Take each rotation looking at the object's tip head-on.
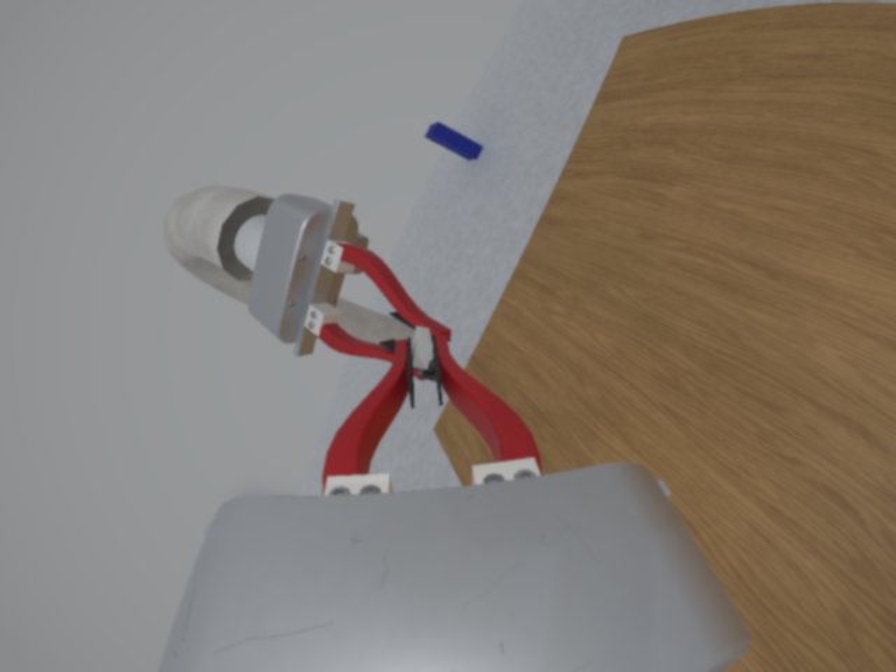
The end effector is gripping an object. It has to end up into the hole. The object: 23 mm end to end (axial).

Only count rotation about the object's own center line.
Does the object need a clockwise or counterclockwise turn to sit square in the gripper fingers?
clockwise
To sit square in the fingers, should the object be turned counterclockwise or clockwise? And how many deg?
clockwise, 19°
